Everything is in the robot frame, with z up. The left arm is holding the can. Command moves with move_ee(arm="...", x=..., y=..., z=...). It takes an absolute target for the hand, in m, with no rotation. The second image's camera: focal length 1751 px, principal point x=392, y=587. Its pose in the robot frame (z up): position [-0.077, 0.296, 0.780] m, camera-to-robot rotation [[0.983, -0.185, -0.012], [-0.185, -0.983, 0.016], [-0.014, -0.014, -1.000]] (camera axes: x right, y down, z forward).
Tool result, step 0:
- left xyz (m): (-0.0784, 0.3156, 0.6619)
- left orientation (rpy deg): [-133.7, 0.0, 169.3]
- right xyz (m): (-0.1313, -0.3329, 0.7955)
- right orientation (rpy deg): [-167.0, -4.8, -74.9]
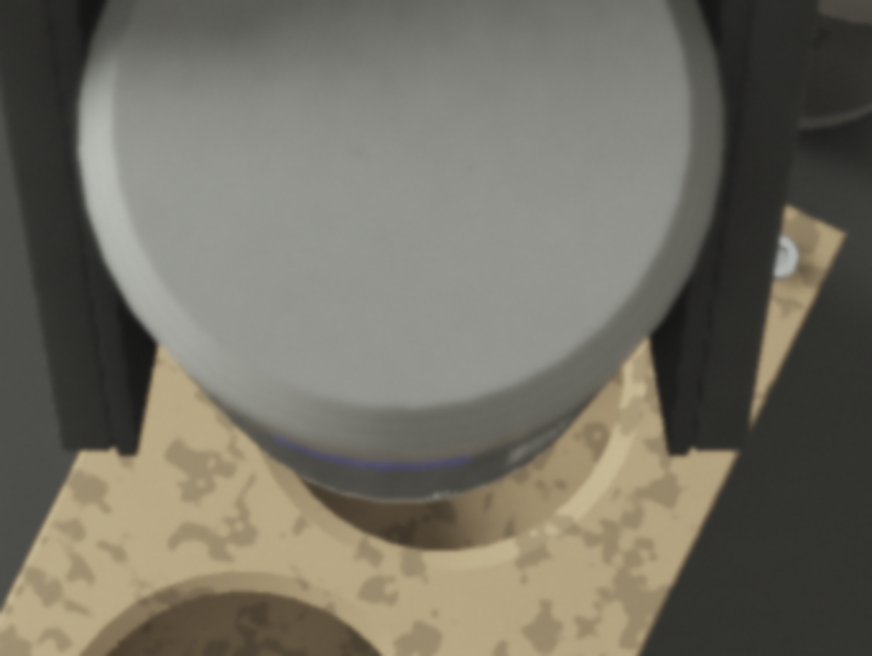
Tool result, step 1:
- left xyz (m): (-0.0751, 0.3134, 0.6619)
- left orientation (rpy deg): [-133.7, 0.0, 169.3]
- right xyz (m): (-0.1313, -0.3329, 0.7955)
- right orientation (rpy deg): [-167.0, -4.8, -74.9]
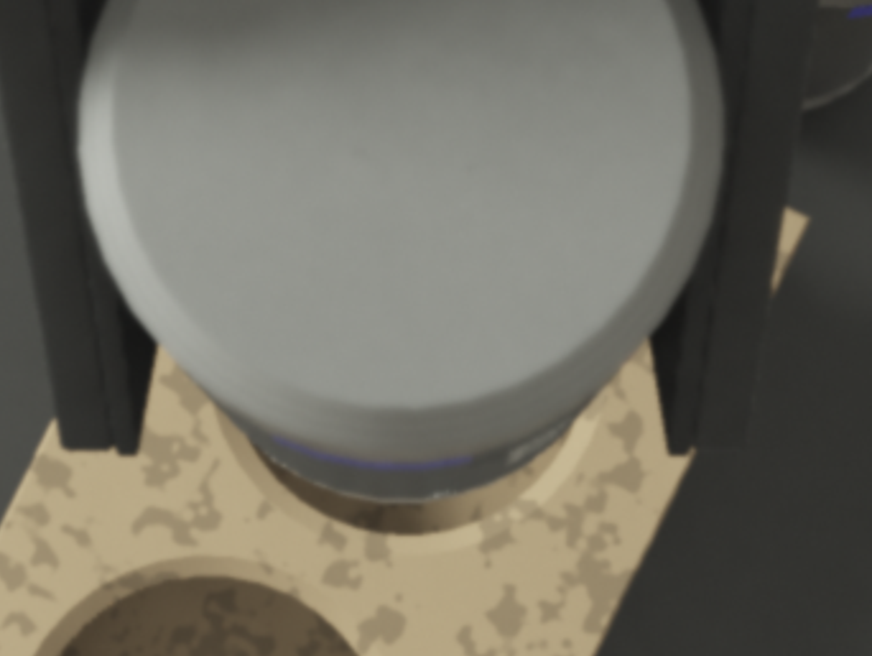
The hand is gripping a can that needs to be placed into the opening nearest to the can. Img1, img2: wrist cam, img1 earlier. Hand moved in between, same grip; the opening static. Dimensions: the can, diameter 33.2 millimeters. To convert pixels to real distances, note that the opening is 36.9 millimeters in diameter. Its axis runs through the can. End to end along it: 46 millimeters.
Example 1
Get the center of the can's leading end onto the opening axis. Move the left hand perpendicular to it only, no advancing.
move_ee(arm="left", x=-0.0749, y=0.3147, z=0.6619)

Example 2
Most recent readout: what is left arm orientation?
[-133.7, 0.0, 169.3]
